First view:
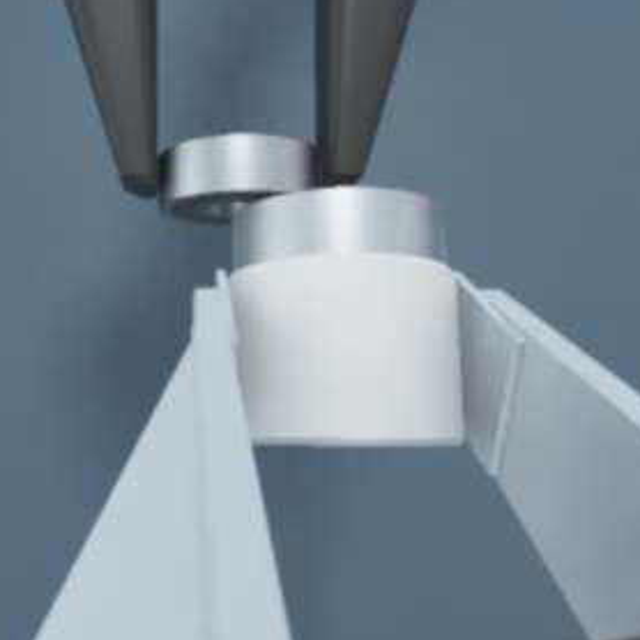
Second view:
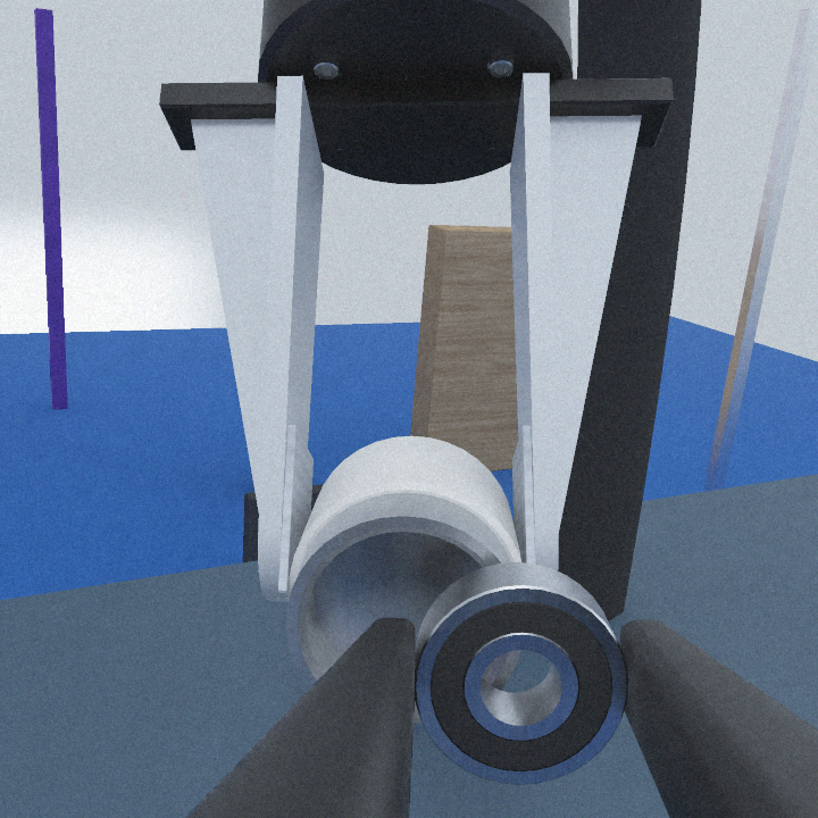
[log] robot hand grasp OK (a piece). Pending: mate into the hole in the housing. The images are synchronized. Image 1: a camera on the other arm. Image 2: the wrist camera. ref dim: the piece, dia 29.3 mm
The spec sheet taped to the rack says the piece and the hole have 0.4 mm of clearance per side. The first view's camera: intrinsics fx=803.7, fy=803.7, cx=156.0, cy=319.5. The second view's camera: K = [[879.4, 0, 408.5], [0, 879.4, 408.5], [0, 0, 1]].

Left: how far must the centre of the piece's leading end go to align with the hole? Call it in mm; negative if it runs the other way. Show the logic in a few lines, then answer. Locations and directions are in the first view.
Leading end at (238, 209), hole at (334, 219)
Gap along the axis ≈ 2.7 mm
Pushed straight in, it lands at (239, 224)
Its miss has a component of 95.4 px left
Scale that way ≈ 5.75 px/mm
Offset = 95.4 / 5.75 = 16.6 mm
Answer: -16.6
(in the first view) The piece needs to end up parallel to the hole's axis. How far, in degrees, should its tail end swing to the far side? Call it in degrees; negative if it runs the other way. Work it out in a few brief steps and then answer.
Leading end at (238, 209)
10 mm back along its center line: (238, 154)
If it were straight, that would be at (238, 155)
The difference has a component of 1.5 px to the near side
At about 1.98 px/mm, that's 1.5 / 1.98 = 0.8 mm
Its tail end leans asin(0.8 / 10) = 5° that way, so its leading end points to the far side
Answer: 5
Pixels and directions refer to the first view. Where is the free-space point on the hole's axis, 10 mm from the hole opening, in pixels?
(332, 164)
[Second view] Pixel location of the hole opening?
(404, 628)
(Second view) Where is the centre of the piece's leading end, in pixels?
(514, 657)
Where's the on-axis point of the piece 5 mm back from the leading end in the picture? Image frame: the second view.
(518, 673)
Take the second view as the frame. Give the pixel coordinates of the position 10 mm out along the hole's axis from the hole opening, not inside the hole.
(401, 662)
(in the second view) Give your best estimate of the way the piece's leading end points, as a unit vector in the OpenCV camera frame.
[0.02, -0.17, 0.99]
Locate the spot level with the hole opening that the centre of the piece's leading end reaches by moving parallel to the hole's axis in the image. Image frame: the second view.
(513, 648)
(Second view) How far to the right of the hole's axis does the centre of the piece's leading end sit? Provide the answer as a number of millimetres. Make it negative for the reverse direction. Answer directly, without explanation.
16.1
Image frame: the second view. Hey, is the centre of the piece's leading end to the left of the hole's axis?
no
